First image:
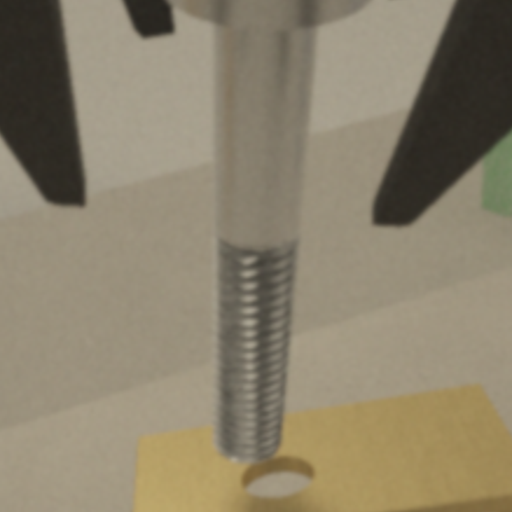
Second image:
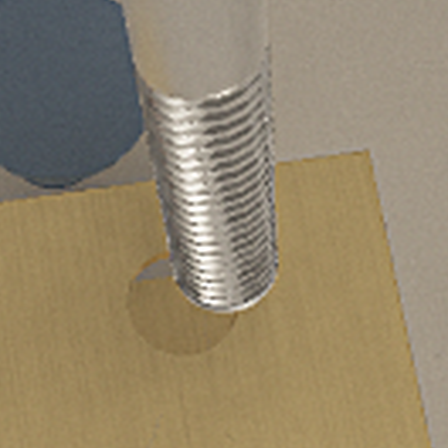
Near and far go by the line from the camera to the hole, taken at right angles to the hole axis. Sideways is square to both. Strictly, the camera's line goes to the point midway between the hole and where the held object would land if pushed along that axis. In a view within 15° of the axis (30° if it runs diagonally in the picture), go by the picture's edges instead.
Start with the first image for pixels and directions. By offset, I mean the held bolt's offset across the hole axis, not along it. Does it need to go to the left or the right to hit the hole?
right
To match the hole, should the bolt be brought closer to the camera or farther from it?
Farther
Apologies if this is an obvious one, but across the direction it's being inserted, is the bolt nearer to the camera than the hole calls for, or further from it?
nearer
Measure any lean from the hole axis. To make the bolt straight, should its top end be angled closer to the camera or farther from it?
It should be angled farther from the camera.
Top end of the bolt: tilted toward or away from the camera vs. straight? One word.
toward
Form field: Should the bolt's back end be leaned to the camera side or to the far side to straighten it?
The back end should be leaned 15° to the far side.
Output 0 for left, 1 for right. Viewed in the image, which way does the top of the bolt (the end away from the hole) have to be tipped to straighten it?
0
